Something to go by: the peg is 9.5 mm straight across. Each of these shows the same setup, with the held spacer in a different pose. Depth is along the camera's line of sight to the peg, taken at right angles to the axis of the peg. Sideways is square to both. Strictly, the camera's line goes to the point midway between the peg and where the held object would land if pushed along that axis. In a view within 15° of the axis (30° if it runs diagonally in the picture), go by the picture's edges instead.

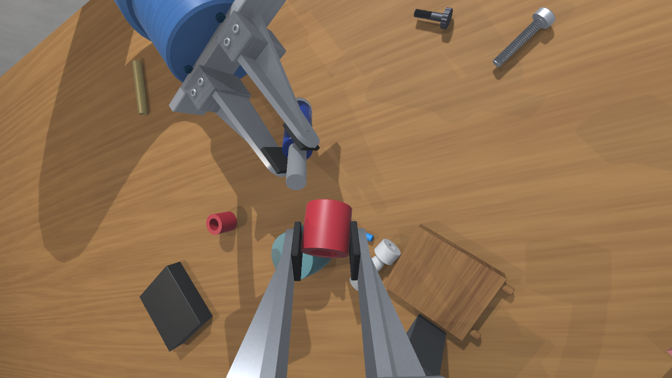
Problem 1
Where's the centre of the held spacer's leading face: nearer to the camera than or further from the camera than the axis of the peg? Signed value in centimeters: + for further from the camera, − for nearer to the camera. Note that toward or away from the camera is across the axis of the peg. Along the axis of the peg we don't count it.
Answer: -0.2

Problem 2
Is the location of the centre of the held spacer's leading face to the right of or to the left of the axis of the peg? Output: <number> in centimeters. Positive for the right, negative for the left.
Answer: 1.4

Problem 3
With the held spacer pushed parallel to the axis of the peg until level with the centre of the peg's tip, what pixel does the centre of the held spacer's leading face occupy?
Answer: (327, 178)

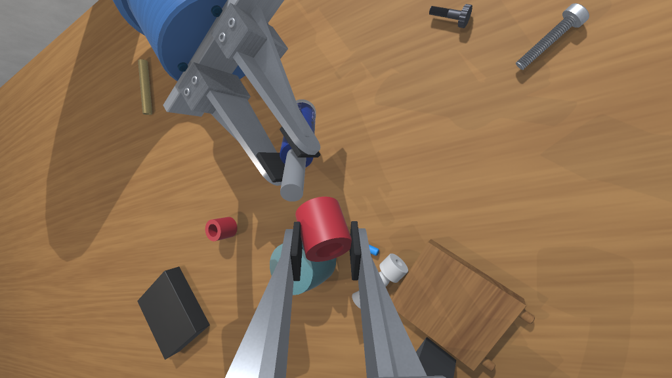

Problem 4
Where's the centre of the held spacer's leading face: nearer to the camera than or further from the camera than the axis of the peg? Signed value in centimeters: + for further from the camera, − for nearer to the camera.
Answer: 0.5

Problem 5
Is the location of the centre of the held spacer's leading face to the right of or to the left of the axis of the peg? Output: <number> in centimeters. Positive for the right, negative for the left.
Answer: 1.1

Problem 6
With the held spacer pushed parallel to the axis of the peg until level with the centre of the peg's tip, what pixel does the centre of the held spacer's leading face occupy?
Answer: (317, 204)

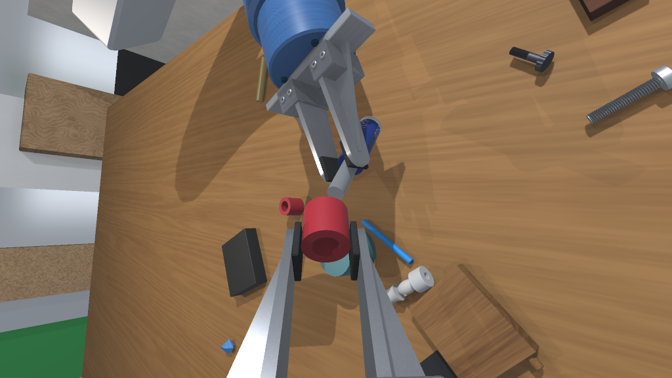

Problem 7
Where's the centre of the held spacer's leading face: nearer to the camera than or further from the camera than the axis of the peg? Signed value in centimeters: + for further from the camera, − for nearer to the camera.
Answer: -1.5

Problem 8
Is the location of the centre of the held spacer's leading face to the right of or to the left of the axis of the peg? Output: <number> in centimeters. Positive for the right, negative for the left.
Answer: 0.0

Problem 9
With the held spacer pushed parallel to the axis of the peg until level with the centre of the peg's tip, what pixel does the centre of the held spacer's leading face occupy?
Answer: (345, 174)

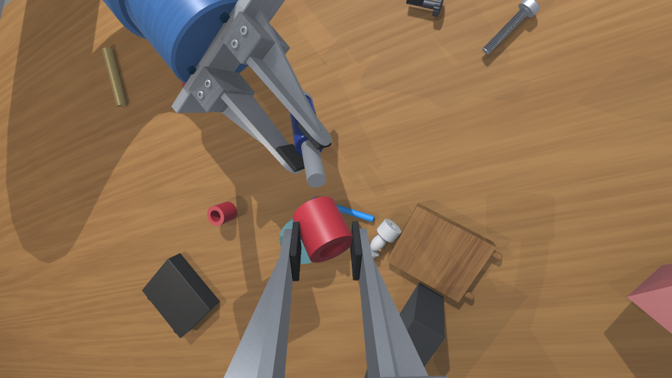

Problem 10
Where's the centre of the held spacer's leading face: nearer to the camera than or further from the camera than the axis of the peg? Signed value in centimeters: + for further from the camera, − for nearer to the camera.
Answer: -0.8

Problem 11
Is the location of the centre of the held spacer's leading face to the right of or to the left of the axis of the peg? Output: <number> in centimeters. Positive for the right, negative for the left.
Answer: -0.4

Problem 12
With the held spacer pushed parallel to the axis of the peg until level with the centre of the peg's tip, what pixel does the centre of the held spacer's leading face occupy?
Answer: (306, 170)

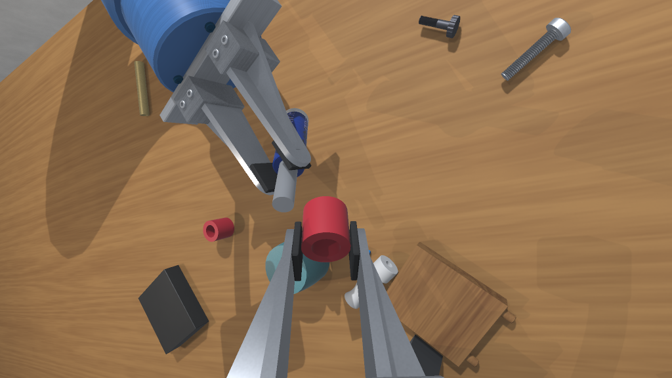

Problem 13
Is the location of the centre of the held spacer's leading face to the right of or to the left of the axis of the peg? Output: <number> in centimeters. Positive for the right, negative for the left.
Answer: 1.8

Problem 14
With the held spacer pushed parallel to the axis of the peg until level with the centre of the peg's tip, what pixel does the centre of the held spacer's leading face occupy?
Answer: (325, 203)

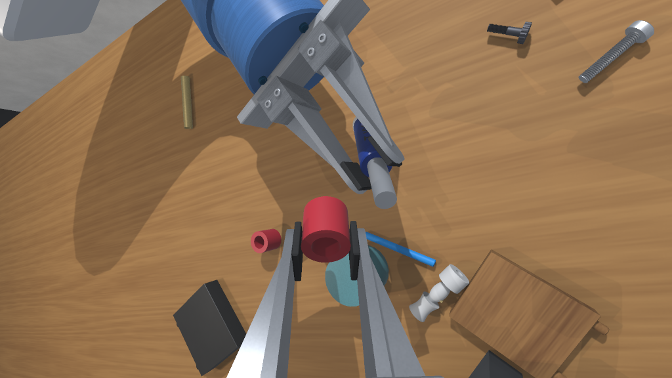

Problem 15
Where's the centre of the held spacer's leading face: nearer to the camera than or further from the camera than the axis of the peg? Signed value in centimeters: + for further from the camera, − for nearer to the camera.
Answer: 0.2

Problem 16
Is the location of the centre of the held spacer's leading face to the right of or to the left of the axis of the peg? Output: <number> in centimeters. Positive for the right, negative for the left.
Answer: -2.6

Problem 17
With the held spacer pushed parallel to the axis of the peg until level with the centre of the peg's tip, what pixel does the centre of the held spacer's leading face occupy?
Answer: (325, 211)

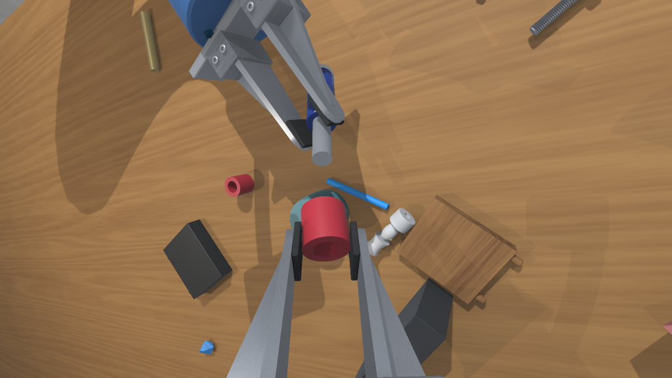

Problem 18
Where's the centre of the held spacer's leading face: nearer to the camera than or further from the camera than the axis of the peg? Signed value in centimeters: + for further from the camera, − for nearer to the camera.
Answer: 0.5

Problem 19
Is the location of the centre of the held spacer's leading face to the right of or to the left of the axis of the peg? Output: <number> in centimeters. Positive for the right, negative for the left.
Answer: 0.0

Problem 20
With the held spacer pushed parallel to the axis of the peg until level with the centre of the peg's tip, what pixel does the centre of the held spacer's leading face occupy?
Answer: (322, 167)

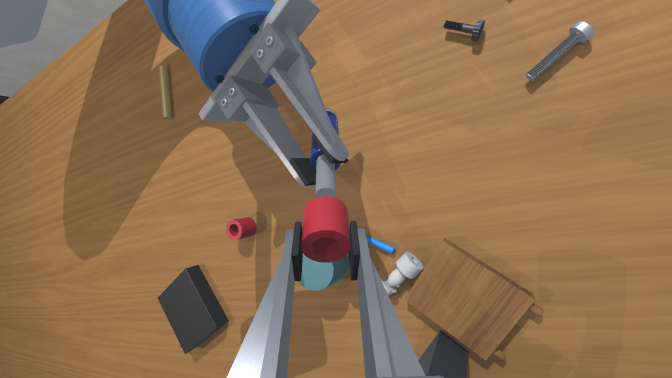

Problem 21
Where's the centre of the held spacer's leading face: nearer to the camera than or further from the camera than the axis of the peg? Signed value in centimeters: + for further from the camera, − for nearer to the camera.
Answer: 0.0

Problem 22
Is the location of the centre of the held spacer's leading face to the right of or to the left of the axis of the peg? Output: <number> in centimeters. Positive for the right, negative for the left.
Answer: 0.0

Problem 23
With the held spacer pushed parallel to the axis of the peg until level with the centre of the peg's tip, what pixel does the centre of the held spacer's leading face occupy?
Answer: (325, 195)
